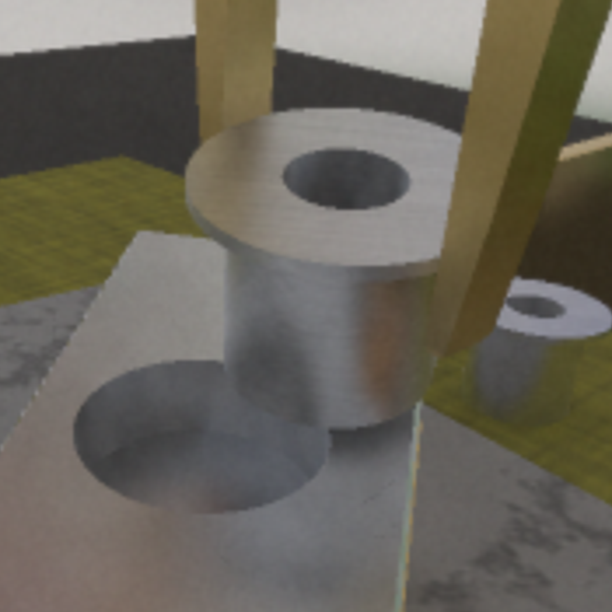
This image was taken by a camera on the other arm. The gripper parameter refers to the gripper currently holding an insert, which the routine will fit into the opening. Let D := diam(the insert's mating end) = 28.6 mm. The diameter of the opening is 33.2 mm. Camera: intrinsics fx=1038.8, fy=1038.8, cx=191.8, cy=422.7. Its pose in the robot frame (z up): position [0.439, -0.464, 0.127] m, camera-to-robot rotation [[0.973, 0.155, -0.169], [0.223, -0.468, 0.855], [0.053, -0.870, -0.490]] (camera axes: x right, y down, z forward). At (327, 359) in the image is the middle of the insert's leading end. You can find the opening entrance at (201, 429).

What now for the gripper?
Tilt the insert's tail end 5° farther from the camera, pivoting on its leading end. Shift the insert 15.9 mm left and 13.6 mm closer to the camera. Then push it straight in.
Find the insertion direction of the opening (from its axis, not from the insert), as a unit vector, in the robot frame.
[0.00, 0.12, -0.99]
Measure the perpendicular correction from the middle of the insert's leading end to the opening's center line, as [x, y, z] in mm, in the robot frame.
[-14.0, -15.3, -1.9]
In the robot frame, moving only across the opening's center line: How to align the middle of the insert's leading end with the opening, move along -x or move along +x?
-x
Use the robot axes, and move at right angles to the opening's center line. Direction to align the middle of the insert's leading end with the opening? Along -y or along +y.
-y
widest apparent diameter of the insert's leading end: 210 px
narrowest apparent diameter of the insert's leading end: 127 px
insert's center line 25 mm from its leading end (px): (344, 195)
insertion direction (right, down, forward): [-0.03, 0.81, 0.59]
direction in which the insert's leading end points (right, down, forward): [0.00, 0.75, 0.66]
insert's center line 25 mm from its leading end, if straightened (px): (348, 187)
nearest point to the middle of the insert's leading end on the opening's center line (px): (202, 406)
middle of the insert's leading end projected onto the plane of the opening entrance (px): (324, 381)
